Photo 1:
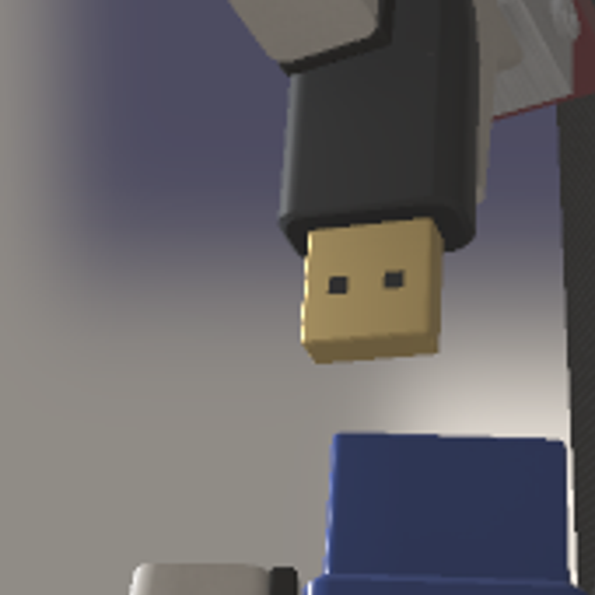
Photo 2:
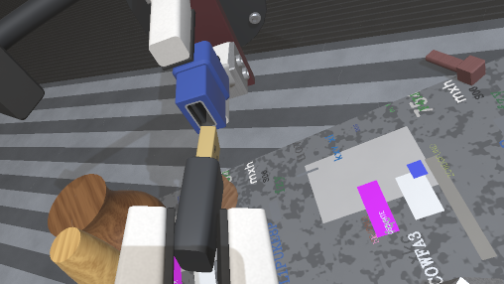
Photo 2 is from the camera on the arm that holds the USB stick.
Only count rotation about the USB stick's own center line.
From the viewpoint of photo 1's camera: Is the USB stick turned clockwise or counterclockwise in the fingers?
clockwise
